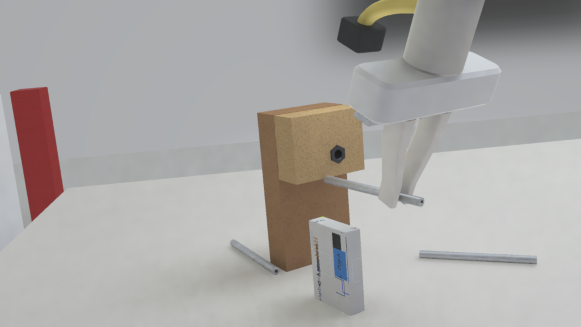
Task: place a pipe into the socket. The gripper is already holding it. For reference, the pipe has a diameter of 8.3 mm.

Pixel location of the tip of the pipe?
[326, 179]

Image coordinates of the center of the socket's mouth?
[338, 154]

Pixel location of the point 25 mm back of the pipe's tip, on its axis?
[344, 183]

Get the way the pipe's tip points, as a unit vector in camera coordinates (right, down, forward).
[-0.66, -0.15, 0.73]

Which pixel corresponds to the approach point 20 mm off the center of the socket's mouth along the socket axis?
[350, 156]

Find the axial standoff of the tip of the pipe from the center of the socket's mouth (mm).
1.9

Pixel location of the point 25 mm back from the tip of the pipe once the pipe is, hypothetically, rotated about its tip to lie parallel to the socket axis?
[341, 183]

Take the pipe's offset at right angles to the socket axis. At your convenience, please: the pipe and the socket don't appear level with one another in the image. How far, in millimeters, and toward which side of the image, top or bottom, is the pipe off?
Toward the bottom, 27.2 mm

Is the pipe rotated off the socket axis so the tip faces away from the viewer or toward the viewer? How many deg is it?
10° toward

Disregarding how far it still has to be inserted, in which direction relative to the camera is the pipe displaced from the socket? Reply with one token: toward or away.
toward
